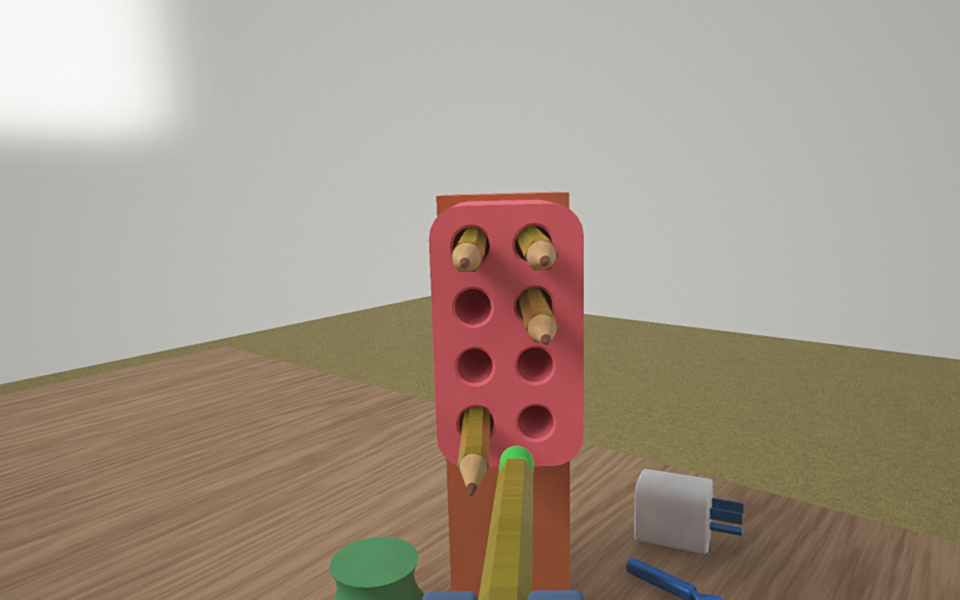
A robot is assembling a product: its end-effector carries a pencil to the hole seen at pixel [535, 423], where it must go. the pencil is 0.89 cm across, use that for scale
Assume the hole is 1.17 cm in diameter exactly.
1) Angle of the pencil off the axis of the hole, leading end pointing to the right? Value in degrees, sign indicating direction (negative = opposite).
3
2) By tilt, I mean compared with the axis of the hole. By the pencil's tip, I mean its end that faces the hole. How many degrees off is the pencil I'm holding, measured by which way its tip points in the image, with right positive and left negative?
3°
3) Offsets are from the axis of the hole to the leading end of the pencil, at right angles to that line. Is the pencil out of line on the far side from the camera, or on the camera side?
On the camera side, 4.2 mm.
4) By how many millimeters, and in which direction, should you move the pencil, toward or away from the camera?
4.2 mm away from the camera
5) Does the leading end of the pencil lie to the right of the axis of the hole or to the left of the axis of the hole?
Left
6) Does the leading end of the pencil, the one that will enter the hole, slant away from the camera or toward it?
away
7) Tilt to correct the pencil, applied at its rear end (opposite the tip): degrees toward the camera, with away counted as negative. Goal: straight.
-5°
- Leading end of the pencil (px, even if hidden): (516, 460)
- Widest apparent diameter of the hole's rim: 36 px
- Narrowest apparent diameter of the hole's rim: 34 px
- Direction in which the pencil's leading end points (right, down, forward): [0.09, -0.10, 0.99]
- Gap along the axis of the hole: 36.8 mm
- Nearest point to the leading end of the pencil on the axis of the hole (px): (544, 472)
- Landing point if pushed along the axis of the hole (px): (512, 413)
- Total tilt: 6°
